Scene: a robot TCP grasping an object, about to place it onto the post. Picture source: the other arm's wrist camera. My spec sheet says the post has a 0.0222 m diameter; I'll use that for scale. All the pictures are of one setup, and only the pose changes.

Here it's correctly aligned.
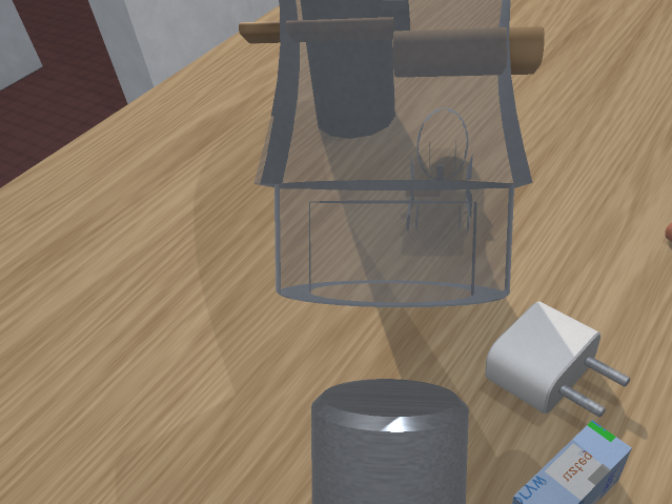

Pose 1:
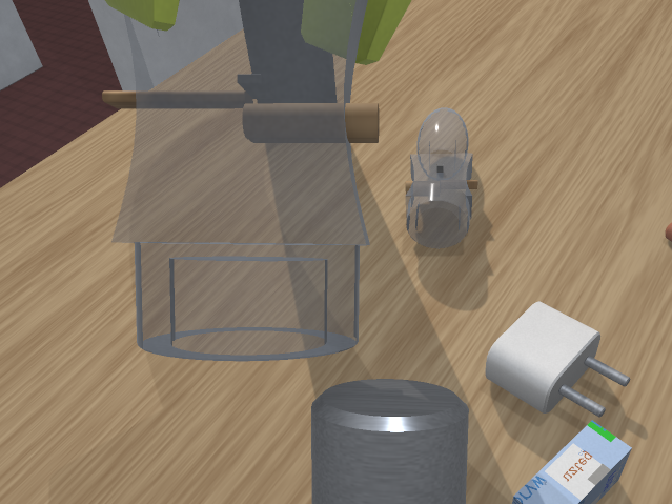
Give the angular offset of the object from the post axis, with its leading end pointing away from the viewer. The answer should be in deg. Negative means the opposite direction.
-2

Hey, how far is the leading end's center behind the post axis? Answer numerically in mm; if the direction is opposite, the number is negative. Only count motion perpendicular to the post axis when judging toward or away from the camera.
5.2
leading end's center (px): [250, 341]
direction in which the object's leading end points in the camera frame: [-0.01, 0.99, 0.12]
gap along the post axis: 6.9 mm

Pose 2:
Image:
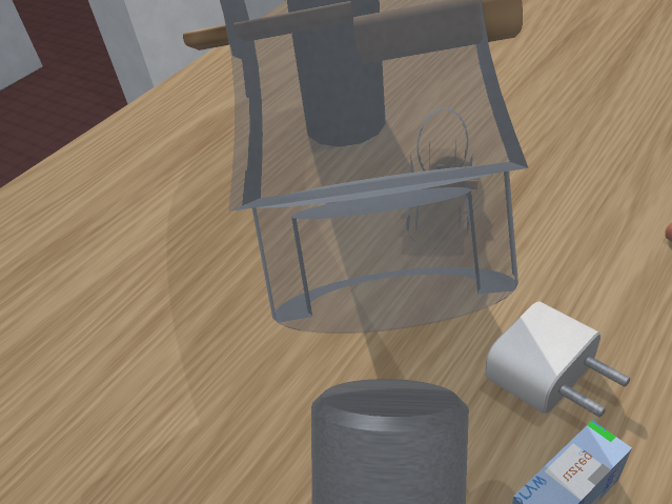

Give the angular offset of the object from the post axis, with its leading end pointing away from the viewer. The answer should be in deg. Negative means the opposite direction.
7

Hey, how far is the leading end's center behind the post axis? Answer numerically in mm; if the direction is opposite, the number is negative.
-5.2
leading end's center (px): [392, 295]
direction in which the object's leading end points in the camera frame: [0.15, 0.96, 0.26]
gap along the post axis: 14.9 mm

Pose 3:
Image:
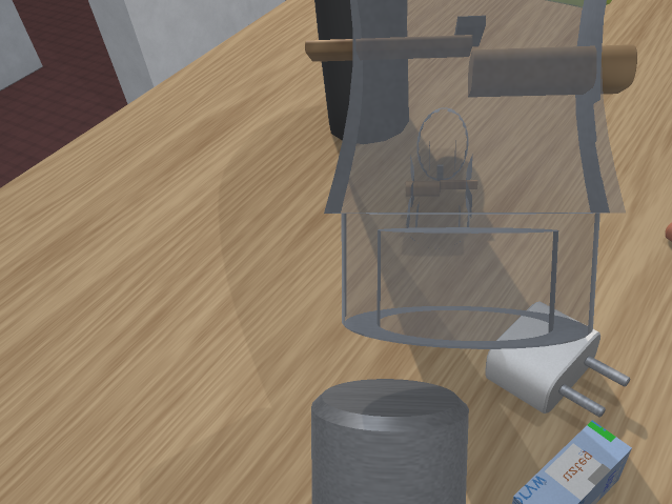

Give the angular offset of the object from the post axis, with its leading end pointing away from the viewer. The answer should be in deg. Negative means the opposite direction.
1

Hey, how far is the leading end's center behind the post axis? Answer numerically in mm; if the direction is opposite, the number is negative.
-4.2
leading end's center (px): [463, 323]
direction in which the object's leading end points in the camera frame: [0.00, 0.99, 0.16]
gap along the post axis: 11.3 mm

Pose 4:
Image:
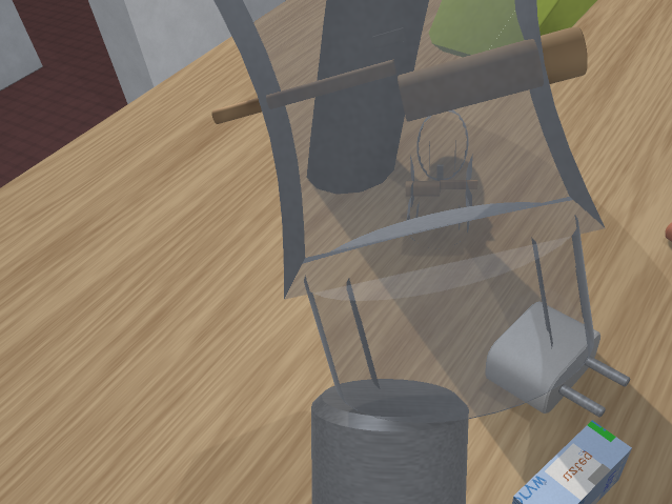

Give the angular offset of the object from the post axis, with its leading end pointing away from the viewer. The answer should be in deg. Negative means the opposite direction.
14

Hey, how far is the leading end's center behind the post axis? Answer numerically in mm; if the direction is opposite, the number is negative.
-9.1
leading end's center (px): [458, 353]
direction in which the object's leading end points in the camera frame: [0.26, 0.90, 0.34]
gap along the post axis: 8.3 mm

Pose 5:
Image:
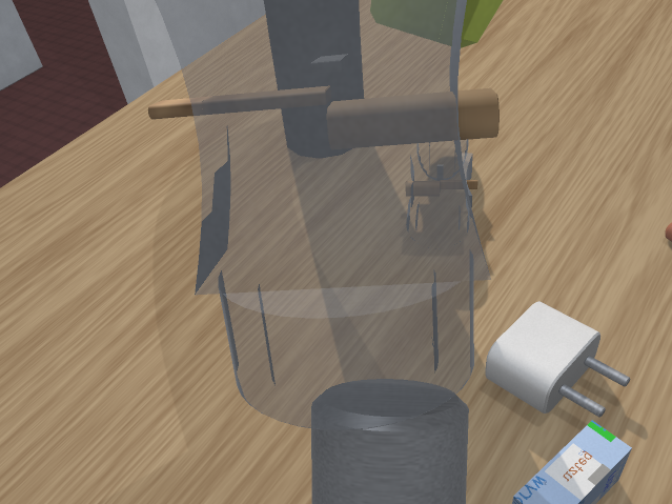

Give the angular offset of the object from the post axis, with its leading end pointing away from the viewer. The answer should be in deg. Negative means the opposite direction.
17

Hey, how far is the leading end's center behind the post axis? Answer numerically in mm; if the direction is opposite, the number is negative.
-3.9
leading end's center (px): [354, 361]
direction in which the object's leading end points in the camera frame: [0.09, 0.90, 0.42]
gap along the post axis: 5.7 mm

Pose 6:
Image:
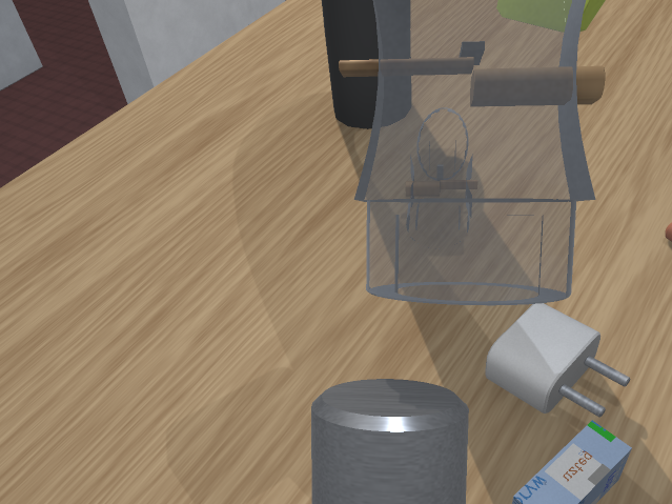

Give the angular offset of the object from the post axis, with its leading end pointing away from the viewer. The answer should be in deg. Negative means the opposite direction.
0

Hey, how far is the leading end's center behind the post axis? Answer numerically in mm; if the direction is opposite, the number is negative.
15.2
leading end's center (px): [465, 291]
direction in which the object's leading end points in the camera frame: [0.00, 0.99, 0.15]
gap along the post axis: 13.2 mm

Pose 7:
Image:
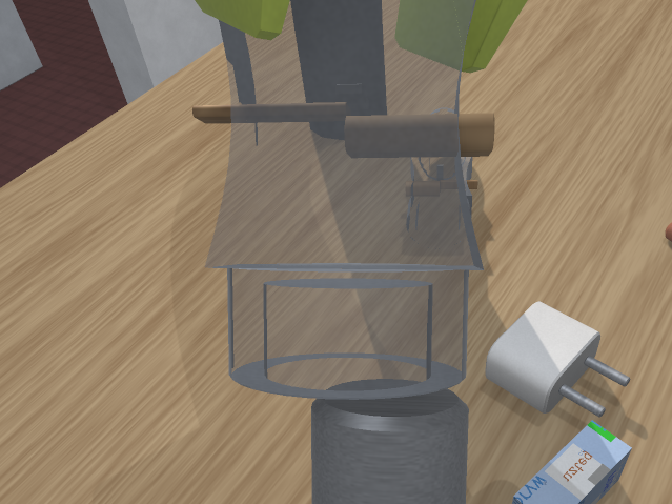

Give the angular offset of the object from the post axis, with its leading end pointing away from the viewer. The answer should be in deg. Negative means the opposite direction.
-3

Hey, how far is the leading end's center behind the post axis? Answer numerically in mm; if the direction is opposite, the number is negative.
-3.4
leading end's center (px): [347, 372]
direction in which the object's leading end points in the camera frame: [0.00, 0.99, 0.11]
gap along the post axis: 4.2 mm
